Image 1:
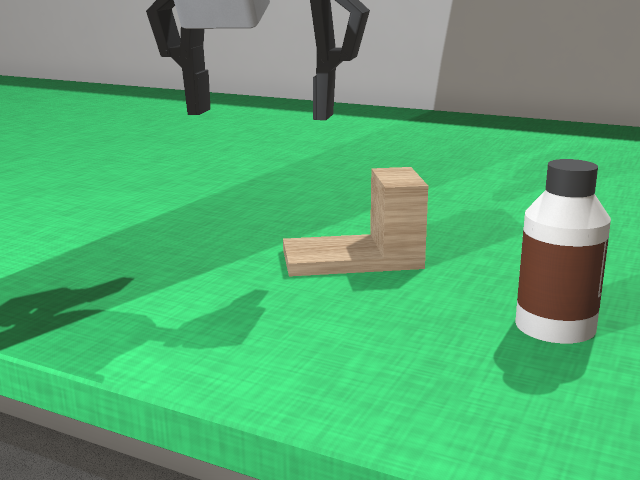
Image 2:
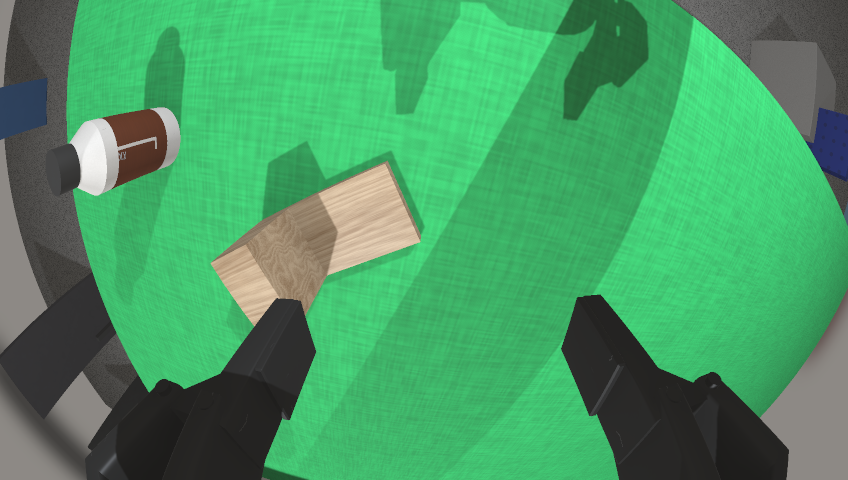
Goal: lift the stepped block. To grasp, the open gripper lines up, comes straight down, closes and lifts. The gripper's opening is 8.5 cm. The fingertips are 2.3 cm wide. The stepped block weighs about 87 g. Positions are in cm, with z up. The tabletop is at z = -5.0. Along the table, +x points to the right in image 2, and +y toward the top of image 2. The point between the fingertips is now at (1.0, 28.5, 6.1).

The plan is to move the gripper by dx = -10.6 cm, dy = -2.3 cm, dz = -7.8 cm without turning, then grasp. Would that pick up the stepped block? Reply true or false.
true

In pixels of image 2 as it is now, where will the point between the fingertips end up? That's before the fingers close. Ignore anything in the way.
(265, 264)

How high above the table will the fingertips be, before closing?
3.4 cm

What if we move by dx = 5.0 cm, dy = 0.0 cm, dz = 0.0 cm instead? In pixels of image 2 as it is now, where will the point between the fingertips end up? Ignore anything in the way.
(585, 324)

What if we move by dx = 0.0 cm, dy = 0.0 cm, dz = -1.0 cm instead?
(439, 311)
